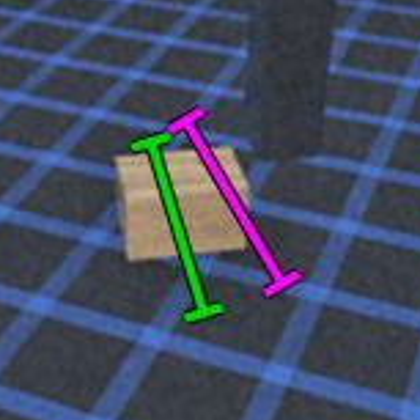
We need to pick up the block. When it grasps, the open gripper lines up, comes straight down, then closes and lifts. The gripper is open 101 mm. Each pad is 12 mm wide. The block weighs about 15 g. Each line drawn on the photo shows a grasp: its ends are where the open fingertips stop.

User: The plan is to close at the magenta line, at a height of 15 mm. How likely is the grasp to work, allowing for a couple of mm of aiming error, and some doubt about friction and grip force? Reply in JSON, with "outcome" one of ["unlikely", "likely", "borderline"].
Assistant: {"outcome": "likely"}
